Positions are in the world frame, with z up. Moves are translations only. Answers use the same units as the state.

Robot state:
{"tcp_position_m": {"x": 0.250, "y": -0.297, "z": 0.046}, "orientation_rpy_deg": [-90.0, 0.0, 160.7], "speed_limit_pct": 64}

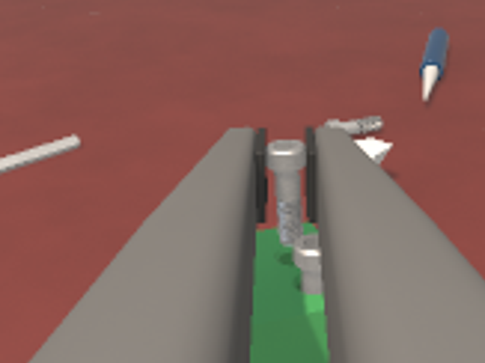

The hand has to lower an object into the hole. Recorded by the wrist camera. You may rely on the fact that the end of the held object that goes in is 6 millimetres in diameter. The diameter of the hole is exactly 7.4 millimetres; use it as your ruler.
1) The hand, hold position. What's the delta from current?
{"x": 0.000, "y": 0.000, "z": 0.000}
